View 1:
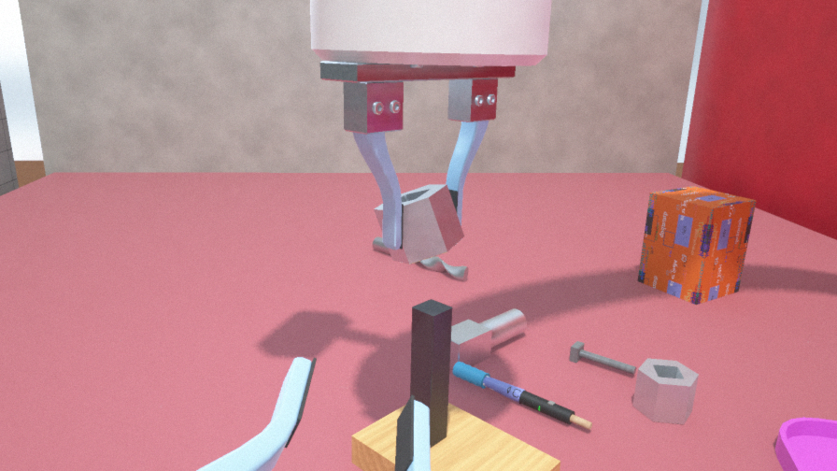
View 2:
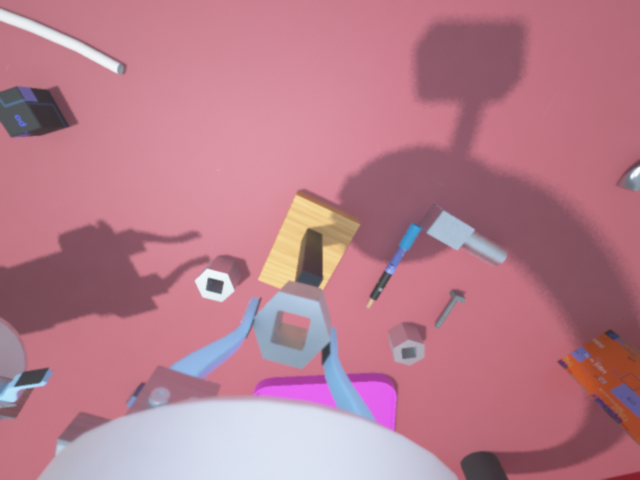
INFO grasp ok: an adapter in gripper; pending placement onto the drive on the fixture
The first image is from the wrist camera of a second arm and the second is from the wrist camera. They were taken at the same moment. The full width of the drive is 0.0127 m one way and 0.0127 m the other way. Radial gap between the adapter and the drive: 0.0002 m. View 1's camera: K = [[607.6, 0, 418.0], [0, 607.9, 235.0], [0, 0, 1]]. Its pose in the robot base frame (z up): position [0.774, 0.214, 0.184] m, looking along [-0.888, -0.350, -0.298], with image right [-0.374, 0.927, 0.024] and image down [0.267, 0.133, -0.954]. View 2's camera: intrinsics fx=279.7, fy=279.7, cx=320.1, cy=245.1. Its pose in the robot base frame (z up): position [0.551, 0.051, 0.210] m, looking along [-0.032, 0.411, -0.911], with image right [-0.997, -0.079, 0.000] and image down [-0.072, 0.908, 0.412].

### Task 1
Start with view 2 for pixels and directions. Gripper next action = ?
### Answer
Swing the adapter's back end 6° right and 20° to the far side, pivoting on its leading end. Turn it 12° clockwise, as seen from its back end. Move the adapter 0.0034 m right and 0.0011 m to the far side. Then guide it straight on.
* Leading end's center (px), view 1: [428, 248]
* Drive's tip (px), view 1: [432, 307]
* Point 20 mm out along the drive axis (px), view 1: [433, 262]
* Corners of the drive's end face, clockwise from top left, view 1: [411, 307], [431, 298], [453, 307], [433, 316]
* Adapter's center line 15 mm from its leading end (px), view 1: [416, 214]
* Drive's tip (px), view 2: [308, 283]
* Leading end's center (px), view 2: [298, 312]
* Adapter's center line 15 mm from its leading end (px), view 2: [293, 323]
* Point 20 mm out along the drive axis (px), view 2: [306, 305]
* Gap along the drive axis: 0.0269 m
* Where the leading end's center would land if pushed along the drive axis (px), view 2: [302, 281]
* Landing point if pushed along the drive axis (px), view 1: [426, 309]
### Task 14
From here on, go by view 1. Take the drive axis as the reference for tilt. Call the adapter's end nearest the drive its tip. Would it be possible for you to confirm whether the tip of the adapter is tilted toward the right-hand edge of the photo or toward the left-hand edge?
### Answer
It is tilted toward the right-hand edge.
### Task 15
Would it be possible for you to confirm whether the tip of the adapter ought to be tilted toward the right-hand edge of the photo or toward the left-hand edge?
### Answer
It ought to be tilted toward the left-hand edge.
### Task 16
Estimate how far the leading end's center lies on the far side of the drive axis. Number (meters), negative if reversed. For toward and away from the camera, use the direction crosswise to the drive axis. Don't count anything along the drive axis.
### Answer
-0.0028
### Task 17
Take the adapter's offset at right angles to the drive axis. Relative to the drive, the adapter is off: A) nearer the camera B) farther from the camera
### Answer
A
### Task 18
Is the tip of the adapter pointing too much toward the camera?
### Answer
Yes
